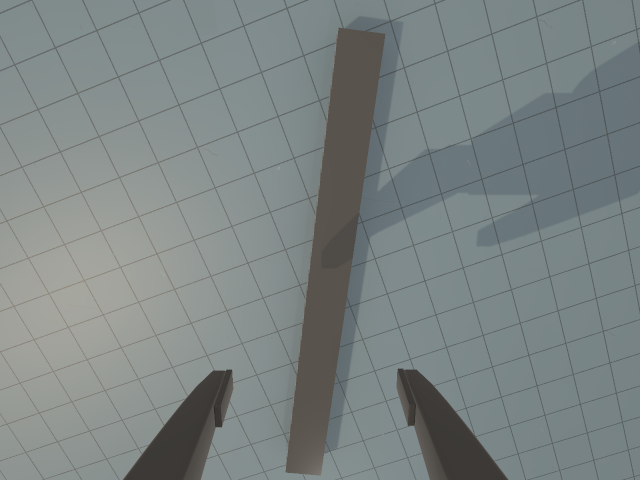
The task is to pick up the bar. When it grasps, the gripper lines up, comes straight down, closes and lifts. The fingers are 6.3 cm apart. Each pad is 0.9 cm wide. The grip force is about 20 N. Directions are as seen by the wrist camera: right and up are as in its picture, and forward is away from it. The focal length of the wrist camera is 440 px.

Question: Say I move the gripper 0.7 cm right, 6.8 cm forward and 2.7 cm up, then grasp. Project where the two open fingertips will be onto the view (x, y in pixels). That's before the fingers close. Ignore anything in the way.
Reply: [271, 289] and [388, 289]

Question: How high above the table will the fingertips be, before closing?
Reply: 0.8 cm

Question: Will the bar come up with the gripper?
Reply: Yes

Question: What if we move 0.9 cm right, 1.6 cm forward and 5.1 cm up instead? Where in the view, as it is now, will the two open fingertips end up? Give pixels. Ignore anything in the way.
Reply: [260, 246] and [410, 245]

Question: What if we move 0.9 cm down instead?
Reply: [233, 401] and [396, 400]

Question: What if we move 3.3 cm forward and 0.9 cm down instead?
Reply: [247, 377] and [384, 376]

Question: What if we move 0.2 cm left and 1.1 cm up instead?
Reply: [226, 349] and [390, 348]

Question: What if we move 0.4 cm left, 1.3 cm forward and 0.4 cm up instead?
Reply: [229, 358] and [381, 357]

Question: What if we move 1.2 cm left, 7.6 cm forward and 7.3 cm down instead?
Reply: [238, 466] and [351, 465]

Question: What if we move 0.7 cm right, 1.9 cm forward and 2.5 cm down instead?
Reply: [258, 422] and [404, 421]
